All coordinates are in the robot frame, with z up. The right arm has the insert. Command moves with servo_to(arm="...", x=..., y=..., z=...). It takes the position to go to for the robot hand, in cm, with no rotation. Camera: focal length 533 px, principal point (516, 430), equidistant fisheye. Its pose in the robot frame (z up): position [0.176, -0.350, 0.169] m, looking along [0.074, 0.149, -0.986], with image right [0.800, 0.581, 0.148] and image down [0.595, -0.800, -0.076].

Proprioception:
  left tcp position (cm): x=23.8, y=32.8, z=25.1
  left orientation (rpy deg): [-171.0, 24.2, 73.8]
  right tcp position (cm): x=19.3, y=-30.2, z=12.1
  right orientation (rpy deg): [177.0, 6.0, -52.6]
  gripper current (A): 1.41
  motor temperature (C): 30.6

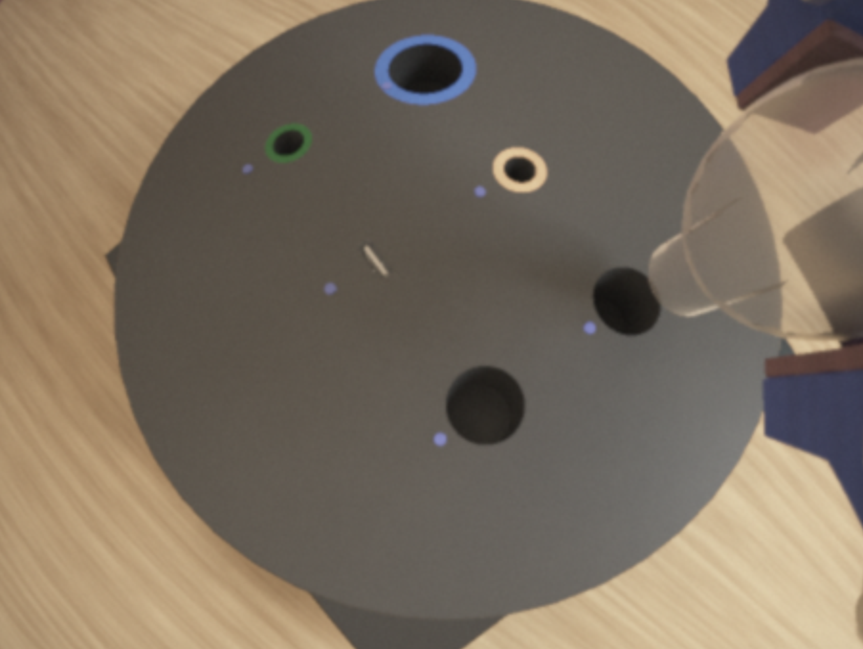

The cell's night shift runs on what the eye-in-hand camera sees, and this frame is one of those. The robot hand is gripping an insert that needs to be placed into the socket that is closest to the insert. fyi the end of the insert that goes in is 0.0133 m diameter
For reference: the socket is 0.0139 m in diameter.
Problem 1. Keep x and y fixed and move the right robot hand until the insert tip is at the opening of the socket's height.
servo_to(arm="right", x=19.3, y=-30.2, z=10.9)

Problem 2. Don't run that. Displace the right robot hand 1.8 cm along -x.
servo_to(arm="right", x=17.5, y=-30.2, z=12.1)
